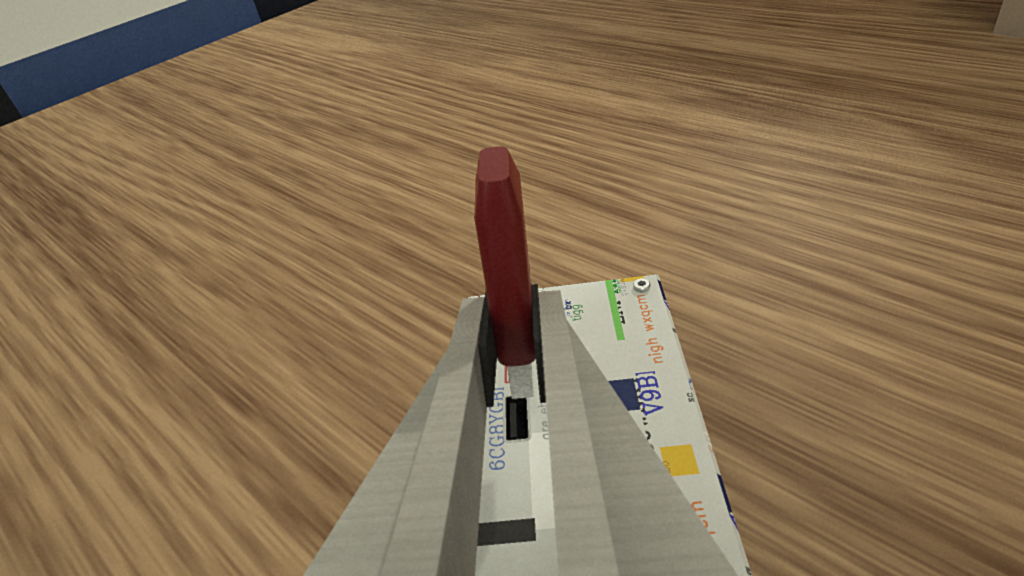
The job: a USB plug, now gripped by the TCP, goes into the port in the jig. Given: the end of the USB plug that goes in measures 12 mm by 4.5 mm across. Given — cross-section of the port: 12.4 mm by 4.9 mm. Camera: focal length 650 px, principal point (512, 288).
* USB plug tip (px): (521, 376)
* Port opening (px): (516, 417)
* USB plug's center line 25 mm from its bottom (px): (509, 285)
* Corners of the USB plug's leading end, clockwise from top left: (510, 356), (531, 354), (533, 397), (511, 399)
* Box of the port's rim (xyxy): [505, 394, 528, 440]
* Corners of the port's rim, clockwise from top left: (505, 396), (526, 394), (528, 438), (506, 440)
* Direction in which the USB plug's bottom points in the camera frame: [0.10, 0.75, 0.65]
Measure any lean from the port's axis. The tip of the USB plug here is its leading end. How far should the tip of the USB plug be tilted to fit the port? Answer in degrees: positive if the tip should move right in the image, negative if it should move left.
+2°
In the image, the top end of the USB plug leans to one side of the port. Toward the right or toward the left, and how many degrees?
Toward the right, 2°
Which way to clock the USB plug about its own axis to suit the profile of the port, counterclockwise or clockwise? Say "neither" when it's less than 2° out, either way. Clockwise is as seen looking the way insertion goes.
neither
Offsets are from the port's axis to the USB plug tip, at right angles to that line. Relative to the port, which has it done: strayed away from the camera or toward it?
toward
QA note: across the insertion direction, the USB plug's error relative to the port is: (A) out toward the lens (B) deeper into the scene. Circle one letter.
A
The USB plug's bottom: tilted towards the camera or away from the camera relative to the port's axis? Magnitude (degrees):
1° away
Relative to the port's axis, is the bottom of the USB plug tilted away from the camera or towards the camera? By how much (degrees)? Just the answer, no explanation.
1° away
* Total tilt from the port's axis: 2°
